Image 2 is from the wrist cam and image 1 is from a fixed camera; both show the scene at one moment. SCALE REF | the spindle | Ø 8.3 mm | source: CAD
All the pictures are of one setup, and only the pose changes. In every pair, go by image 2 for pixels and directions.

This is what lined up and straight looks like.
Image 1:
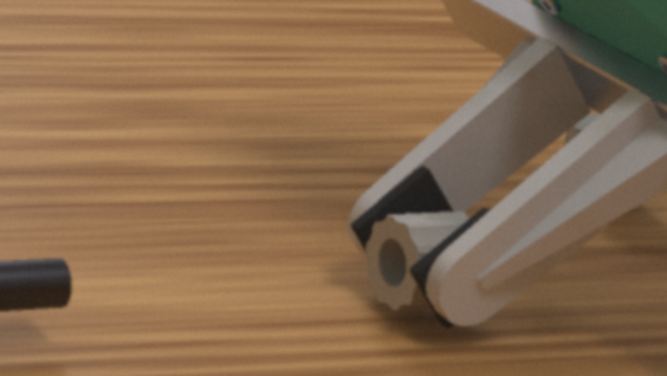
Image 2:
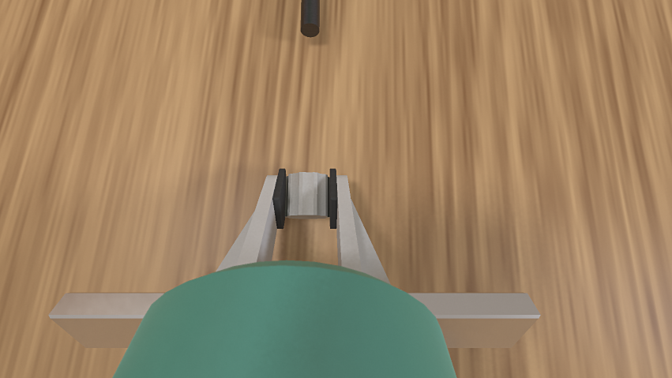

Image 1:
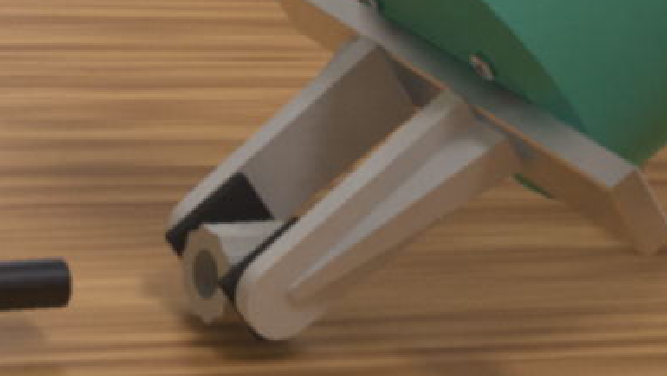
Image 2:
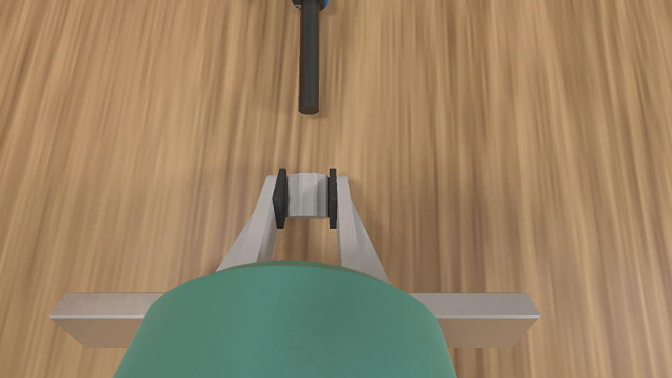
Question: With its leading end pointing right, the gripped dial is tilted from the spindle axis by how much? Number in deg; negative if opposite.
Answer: 0

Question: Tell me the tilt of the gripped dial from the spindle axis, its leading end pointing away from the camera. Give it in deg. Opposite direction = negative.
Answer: 0
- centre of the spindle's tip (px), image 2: [308, 110]

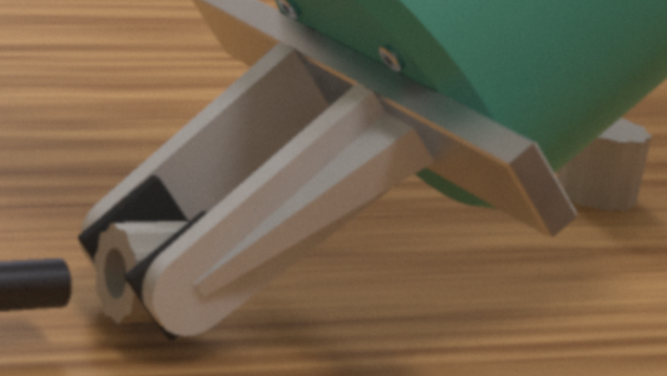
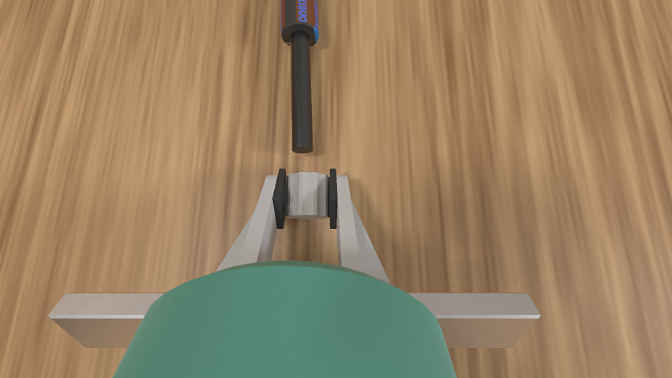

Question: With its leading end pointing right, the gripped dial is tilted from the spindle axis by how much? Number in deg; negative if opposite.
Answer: 2

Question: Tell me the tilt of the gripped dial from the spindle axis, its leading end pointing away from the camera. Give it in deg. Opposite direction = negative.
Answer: -1
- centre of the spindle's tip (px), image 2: [302, 150]

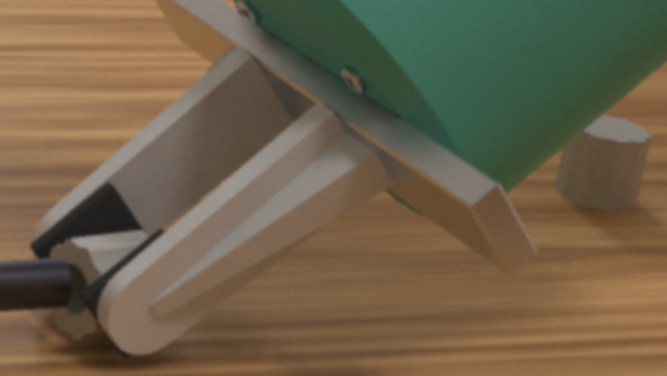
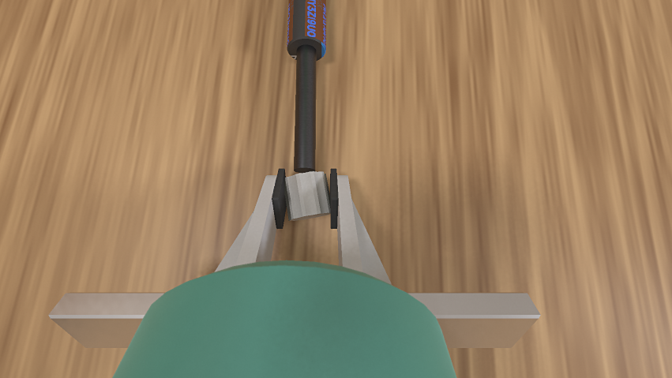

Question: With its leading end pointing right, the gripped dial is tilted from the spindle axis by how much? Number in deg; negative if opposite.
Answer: -10

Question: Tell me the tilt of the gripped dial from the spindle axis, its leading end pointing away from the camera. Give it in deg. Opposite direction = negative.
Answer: -1
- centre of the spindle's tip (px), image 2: [304, 170]

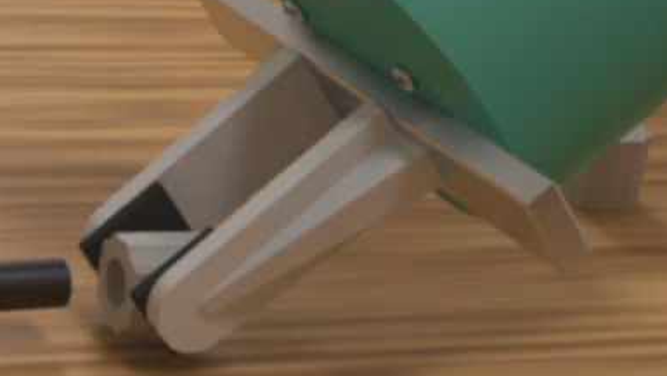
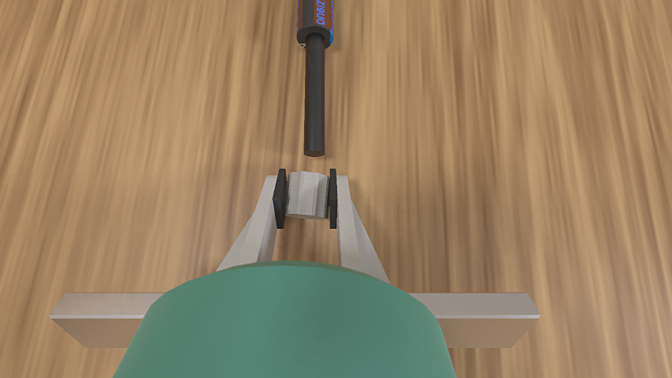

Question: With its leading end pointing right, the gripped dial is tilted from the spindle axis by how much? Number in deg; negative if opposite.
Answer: 5

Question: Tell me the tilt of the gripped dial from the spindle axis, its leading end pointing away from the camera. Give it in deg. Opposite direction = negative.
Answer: 0
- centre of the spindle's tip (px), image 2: [314, 153]
